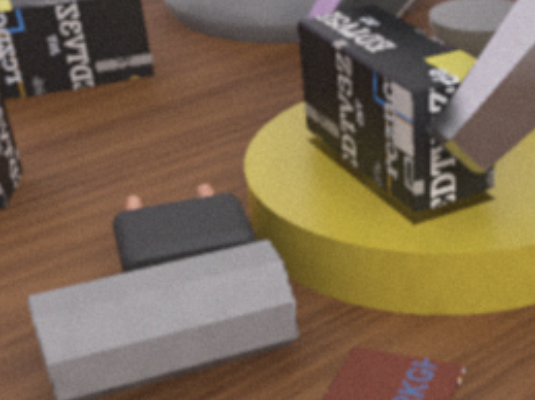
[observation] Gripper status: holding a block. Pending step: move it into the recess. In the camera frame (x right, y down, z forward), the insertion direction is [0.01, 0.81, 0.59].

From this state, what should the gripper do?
It's lined up and straight, so guide it straight in.
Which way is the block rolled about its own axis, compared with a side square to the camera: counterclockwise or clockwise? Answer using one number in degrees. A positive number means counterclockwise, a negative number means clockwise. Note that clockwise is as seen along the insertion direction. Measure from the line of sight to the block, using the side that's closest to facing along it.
30
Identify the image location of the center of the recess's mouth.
(395, 167)
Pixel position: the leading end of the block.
(395, 158)
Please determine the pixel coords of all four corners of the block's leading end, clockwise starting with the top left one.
(309, 131), (379, 113), (490, 189), (415, 213)
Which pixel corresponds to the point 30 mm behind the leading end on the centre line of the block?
(391, 46)
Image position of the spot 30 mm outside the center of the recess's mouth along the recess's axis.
(392, 56)
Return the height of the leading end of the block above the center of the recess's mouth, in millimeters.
2.6 mm
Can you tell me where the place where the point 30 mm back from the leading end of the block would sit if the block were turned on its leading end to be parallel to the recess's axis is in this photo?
(391, 46)
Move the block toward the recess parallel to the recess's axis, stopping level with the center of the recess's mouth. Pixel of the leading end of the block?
(395, 167)
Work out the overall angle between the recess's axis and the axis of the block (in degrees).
0°
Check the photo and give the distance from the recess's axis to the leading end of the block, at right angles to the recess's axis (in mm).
0.2 mm
